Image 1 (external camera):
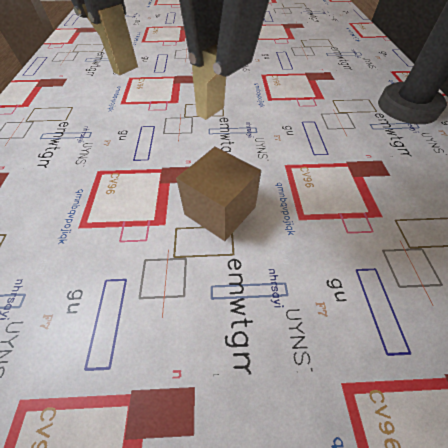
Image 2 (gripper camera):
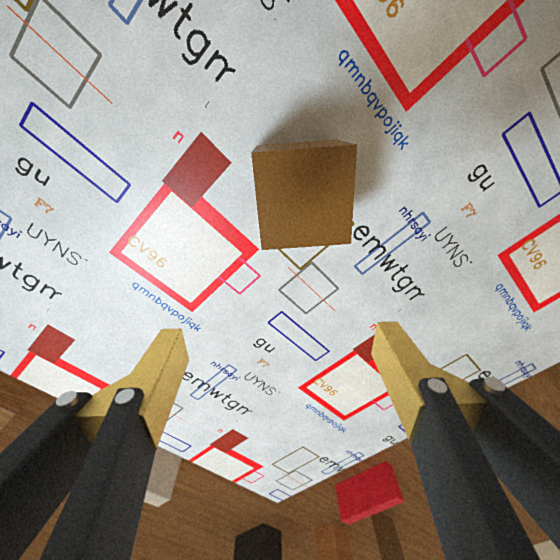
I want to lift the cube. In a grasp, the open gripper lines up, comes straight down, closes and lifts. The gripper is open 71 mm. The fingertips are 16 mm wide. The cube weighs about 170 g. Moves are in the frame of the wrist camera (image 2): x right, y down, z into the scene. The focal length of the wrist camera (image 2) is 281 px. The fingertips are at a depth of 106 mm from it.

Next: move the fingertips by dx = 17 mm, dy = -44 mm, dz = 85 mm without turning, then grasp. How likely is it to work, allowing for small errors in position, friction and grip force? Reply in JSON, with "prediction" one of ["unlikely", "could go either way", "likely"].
{"prediction": "could go either way"}

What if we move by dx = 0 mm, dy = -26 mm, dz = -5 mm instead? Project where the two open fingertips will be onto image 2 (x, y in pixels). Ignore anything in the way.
(180, 276) and (378, 270)

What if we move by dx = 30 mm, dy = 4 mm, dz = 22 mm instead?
(267, 341) and (422, 336)
